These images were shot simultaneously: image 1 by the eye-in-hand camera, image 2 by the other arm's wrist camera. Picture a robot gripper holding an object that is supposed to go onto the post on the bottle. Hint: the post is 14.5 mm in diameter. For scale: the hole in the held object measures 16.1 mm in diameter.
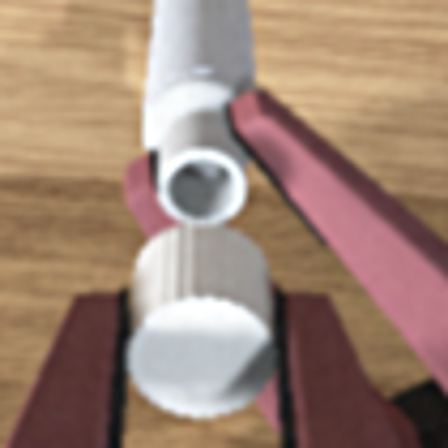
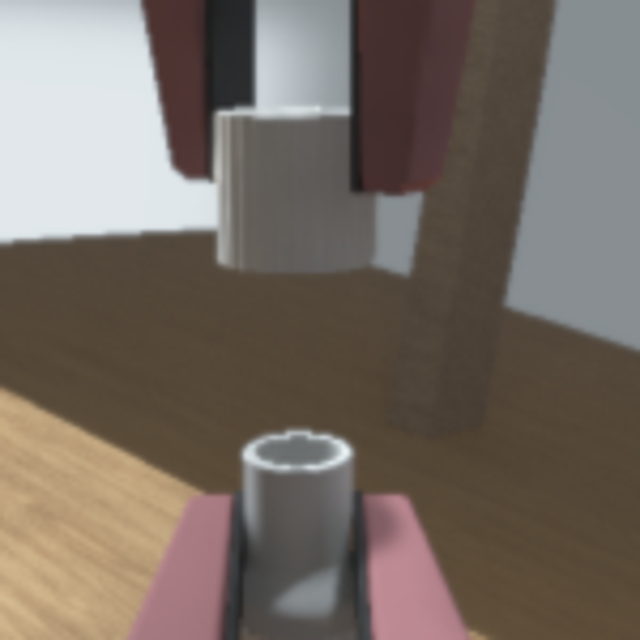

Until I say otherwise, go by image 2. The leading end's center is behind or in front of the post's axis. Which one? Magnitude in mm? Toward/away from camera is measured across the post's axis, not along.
0.0 mm
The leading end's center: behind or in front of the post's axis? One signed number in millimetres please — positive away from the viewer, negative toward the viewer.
0.0
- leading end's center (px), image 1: [202, 280]
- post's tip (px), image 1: [202, 189]
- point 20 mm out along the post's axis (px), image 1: [202, 256]
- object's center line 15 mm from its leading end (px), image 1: [202, 343]
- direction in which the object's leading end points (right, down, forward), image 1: [-0.02, -0.59, 0.81]
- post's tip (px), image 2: [298, 450]
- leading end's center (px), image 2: [297, 258]
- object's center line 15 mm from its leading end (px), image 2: [296, 141]
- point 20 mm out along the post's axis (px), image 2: [297, 304]
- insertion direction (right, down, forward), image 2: [0.00, 0.92, 0.39]
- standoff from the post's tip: 26.1 mm
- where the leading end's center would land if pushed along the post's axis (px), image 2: [298, 450]
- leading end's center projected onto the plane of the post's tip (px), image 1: [202, 189]
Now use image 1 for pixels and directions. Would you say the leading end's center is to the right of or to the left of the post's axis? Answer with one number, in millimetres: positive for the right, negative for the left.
0.0
